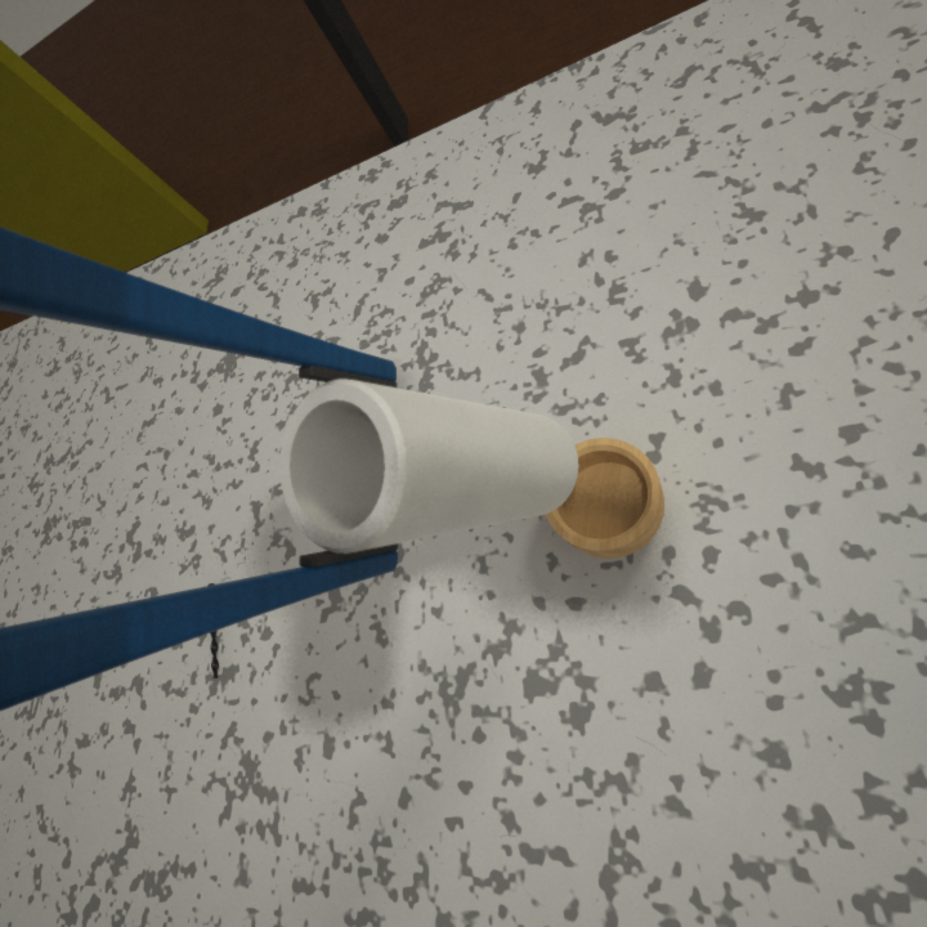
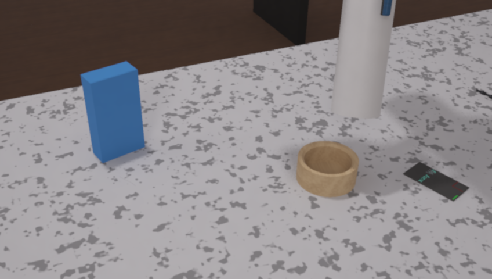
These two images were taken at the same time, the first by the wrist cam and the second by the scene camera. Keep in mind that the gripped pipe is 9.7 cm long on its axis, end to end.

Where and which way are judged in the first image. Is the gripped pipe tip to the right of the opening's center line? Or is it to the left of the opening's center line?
left
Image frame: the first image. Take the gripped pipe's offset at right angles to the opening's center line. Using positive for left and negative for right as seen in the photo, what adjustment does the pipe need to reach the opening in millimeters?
-18.0 mm
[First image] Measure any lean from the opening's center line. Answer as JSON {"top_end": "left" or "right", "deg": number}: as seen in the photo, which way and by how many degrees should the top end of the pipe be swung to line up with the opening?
{"top_end": "right", "deg": 10}
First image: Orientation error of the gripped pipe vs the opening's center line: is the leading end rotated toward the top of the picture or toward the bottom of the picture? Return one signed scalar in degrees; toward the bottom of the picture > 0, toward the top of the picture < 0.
-17
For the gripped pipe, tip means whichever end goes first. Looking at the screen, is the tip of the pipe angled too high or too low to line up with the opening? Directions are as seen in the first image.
Too high
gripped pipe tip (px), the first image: (529, 465)
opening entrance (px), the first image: (598, 492)
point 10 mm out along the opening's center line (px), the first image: (594, 485)
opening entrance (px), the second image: (328, 157)
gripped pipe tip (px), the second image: (355, 112)
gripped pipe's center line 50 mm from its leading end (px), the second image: (363, 47)
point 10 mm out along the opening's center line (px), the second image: (329, 147)
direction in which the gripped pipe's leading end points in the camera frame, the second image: [-0.08, 0.97, 0.25]
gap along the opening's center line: 39.4 mm
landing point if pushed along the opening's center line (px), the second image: (349, 154)
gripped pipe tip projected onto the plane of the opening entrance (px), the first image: (556, 493)
